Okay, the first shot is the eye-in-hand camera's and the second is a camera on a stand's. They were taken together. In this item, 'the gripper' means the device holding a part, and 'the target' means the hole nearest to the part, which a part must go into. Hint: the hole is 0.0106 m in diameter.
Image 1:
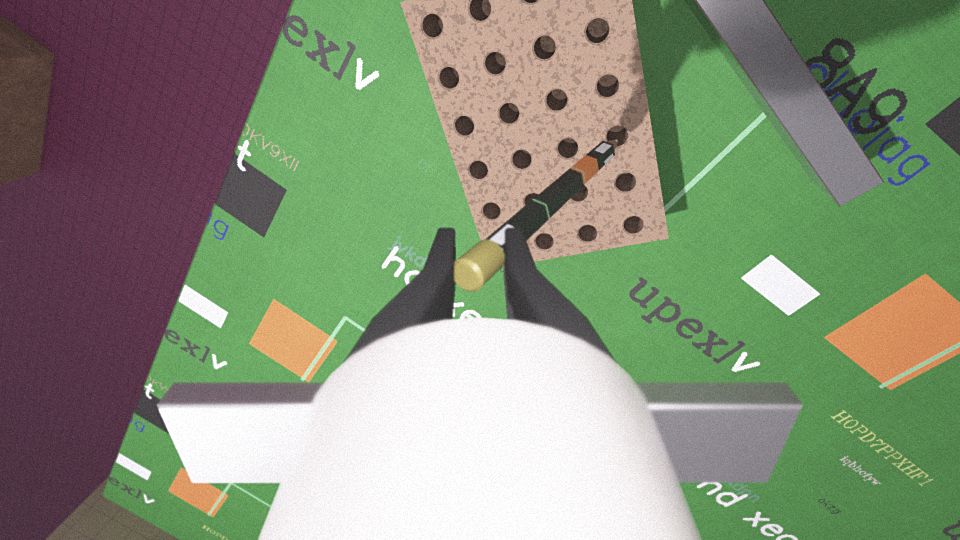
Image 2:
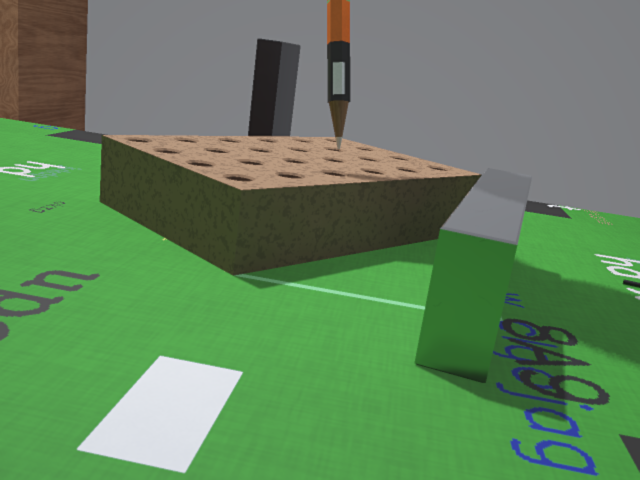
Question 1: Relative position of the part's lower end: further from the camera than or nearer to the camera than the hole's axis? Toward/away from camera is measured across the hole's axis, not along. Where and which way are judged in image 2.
Further
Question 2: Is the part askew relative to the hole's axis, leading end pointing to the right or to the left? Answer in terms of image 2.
Right
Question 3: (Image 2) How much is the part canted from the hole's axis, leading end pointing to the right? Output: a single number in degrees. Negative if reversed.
8.1
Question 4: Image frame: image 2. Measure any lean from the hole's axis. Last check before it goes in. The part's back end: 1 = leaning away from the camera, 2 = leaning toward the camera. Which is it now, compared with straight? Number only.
1
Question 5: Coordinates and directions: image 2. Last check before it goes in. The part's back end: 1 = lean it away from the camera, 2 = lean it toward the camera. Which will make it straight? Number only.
2
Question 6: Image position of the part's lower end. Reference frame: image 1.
(616, 140)
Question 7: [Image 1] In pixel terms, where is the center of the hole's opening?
(617, 136)
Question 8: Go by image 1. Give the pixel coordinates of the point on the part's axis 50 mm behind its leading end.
(583, 170)
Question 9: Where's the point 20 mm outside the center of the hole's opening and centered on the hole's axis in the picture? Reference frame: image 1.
(618, 147)
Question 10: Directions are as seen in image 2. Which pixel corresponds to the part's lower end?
(338, 149)
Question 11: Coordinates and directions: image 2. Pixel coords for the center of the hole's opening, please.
(334, 173)
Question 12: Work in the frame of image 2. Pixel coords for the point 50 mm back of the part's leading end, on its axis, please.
(338, 30)
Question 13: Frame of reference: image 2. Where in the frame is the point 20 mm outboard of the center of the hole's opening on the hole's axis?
(341, 126)
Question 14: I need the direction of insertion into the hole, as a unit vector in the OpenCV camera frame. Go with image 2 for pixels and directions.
[-0.13, 0.95, 0.28]
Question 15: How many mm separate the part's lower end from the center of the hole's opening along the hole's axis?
10 mm
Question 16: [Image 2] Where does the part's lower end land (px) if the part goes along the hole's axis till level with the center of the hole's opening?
(335, 172)
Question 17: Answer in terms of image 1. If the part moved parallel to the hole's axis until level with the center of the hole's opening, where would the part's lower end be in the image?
(616, 135)
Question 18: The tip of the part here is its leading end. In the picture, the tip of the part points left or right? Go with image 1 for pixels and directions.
right
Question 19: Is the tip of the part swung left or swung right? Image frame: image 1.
It's swung right.
